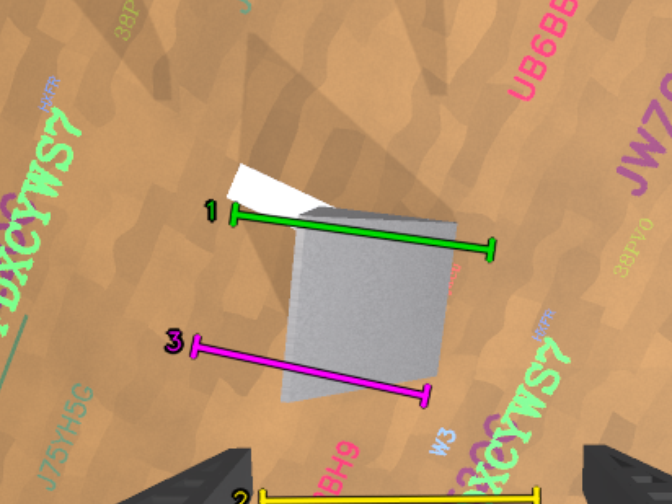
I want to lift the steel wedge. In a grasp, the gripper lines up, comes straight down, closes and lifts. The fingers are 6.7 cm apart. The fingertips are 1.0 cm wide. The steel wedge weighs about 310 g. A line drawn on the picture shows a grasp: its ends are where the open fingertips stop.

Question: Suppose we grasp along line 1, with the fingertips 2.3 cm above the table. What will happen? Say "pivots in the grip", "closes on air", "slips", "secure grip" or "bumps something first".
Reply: pivots in the grip
